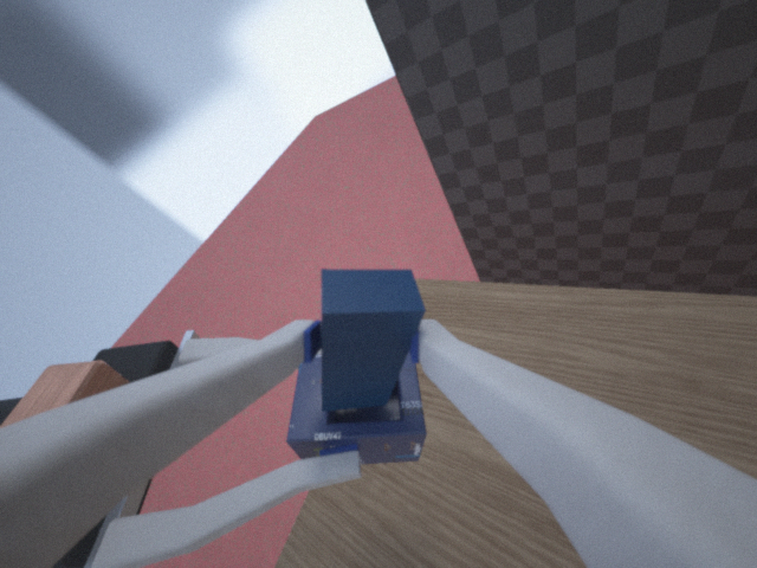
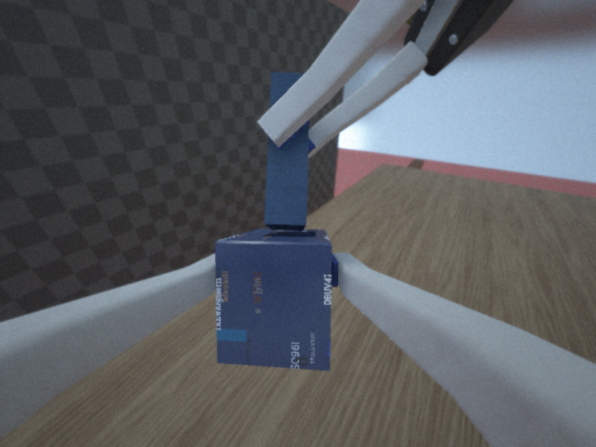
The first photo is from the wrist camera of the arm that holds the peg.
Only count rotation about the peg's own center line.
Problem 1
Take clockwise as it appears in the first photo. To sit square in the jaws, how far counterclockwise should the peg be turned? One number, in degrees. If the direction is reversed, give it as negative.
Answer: -9
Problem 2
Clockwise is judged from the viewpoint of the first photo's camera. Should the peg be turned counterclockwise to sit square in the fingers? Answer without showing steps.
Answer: No
